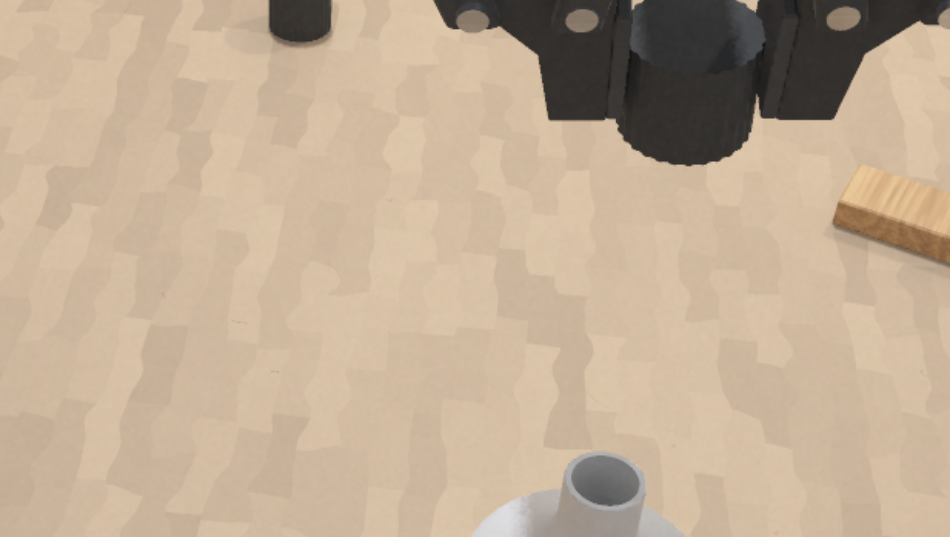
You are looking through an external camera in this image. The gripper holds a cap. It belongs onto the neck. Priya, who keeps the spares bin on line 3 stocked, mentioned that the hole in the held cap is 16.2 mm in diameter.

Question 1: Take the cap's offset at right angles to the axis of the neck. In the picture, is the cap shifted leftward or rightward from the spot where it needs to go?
It's shifted rightward.

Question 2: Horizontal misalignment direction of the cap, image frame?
right

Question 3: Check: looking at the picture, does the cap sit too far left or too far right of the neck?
Too far right

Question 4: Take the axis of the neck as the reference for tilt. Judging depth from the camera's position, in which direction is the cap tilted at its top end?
Toward the camera's position

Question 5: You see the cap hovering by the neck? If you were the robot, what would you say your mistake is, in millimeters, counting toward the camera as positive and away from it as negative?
-3 mm

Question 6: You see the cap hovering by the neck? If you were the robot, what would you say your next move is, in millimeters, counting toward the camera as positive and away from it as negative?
+3 mm

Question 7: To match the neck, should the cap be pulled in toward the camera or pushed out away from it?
Pulled in

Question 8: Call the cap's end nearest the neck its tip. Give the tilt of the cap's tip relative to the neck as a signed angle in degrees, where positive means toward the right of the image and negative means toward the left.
+3°

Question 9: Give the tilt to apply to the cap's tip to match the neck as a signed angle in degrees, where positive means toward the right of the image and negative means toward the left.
-3°
